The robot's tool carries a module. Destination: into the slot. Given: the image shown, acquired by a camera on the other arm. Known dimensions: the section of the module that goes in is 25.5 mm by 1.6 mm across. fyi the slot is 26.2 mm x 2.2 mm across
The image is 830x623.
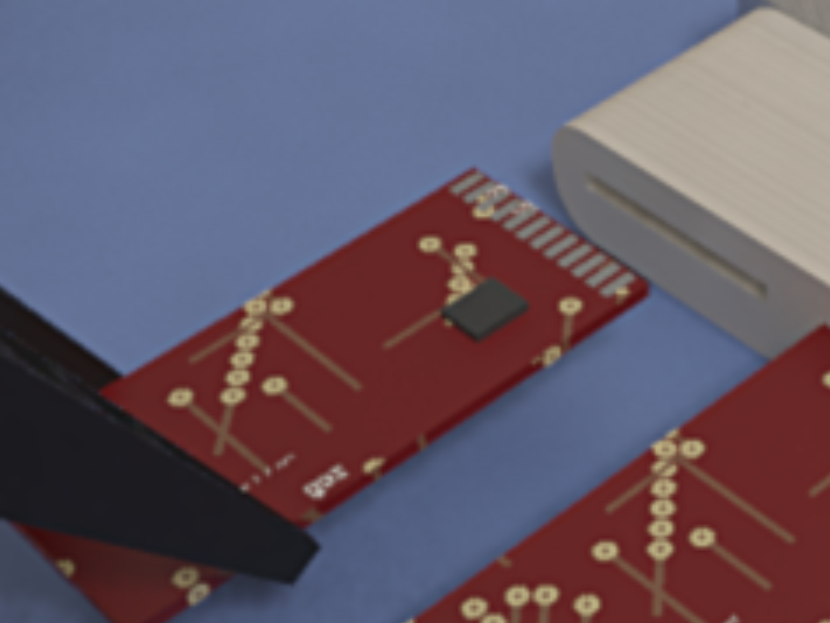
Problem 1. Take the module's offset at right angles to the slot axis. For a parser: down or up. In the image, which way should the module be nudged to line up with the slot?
down
